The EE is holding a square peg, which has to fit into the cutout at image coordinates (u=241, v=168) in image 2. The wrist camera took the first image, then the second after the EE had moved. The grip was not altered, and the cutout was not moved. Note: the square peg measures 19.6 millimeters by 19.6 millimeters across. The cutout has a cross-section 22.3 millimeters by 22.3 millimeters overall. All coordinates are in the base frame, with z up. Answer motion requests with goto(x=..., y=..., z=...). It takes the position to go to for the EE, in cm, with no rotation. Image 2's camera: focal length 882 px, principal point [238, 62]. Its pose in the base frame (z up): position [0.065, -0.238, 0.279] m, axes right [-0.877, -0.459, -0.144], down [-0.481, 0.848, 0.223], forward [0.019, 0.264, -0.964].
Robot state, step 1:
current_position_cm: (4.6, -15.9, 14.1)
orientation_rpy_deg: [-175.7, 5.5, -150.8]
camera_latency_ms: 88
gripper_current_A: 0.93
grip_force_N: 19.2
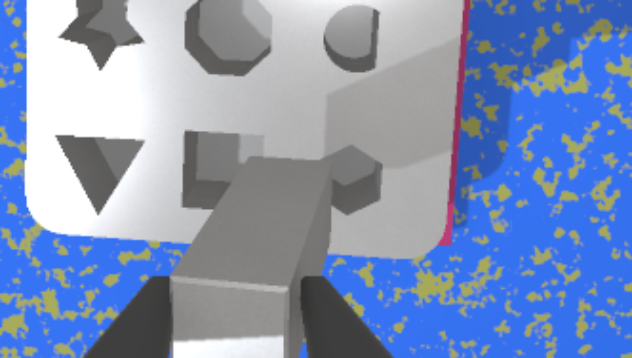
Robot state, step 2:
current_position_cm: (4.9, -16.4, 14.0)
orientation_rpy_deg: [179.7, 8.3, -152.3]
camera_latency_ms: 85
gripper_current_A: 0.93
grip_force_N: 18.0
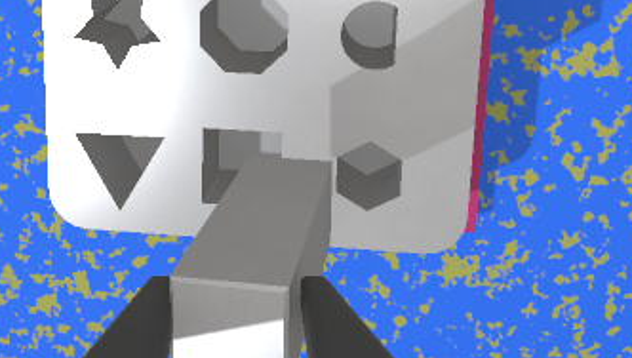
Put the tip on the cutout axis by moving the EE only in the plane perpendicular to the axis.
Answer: goto(x=6.1, y=-15.1, z=14.0)
